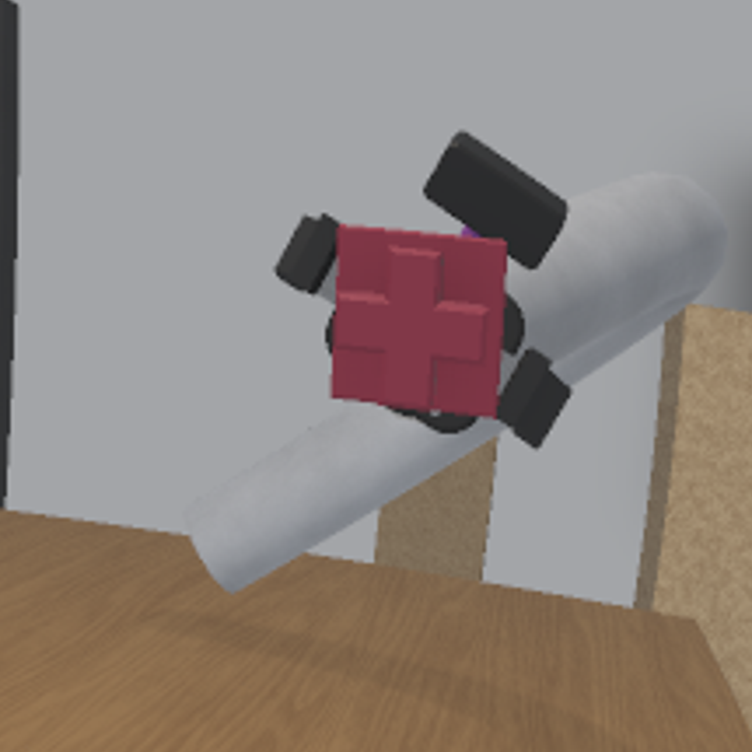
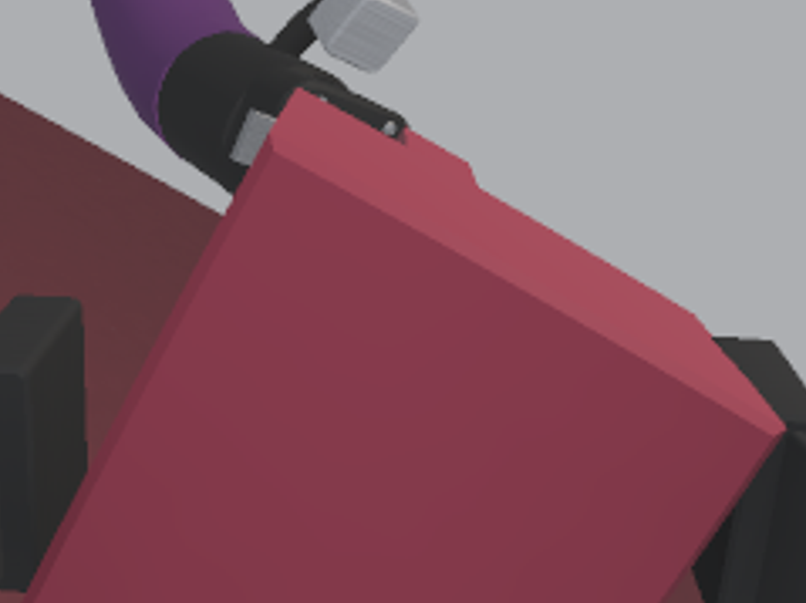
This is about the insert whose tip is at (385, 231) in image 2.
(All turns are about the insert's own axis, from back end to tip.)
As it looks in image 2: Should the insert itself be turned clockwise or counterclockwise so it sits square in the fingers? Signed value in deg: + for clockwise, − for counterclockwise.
-26
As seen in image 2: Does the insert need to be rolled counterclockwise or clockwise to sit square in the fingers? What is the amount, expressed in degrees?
counterclockwise, 26 deg
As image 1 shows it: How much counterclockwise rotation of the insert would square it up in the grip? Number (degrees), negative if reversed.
-26
